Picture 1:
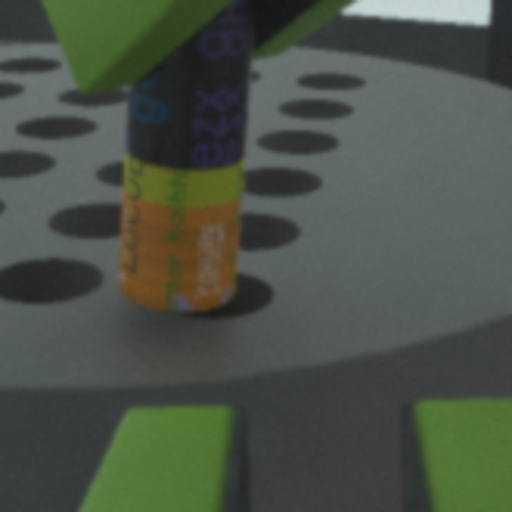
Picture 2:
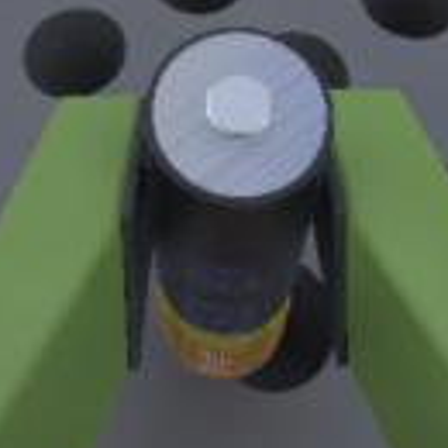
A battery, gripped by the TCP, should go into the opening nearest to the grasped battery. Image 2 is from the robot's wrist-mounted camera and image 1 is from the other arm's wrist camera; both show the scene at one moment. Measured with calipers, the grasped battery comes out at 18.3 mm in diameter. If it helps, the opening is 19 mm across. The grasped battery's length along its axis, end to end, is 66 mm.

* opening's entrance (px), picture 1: [215, 293]
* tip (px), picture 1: [176, 288]
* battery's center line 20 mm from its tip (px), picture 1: [184, 167]
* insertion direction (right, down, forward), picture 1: [-0.01, 0.98, 0.22]
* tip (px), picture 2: [221, 308]
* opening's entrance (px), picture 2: [271, 320]
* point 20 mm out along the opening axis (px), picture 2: [274, 270]
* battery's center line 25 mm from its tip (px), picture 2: [226, 251]
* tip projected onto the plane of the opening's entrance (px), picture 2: [222, 315]
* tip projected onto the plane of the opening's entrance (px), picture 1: [176, 305]
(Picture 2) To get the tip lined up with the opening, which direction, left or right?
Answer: right
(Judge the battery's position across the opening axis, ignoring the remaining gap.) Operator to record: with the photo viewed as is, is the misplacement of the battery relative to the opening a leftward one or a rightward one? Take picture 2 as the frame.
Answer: Leftward
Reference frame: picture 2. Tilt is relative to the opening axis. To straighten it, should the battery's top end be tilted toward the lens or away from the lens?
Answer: Away from the lens, 3 degrees.
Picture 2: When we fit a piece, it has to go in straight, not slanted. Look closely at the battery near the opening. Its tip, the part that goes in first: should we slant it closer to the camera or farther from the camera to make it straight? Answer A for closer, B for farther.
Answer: A
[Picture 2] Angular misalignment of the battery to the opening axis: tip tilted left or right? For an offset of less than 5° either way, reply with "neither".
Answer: neither
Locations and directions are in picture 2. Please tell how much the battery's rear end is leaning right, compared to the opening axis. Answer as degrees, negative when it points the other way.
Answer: 3
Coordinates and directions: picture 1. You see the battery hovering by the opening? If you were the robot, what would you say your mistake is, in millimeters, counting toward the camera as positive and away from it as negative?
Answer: +4.1 mm
